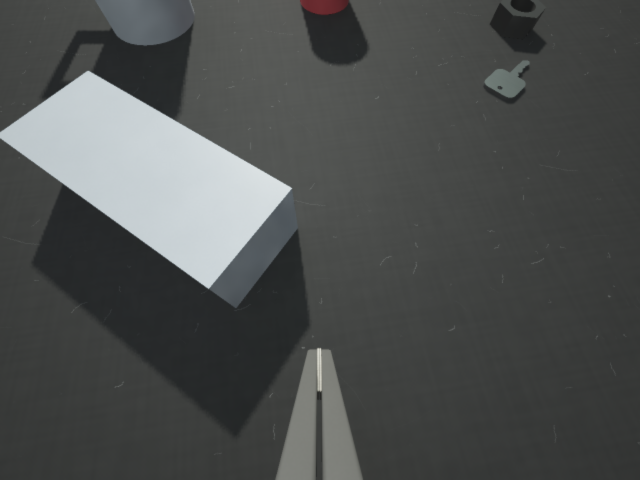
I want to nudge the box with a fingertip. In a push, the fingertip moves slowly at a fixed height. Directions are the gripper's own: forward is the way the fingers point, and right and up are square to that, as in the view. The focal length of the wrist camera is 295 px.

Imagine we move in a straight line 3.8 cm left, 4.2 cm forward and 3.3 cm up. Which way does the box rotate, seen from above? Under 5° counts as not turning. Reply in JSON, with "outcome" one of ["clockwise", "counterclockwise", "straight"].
{"outcome": "straight"}

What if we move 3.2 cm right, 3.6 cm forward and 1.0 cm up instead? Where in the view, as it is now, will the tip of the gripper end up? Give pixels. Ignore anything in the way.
(383, 281)

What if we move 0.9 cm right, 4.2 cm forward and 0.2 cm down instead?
(335, 292)

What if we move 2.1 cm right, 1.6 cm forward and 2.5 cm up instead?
(370, 280)

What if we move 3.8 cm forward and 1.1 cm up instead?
(319, 276)
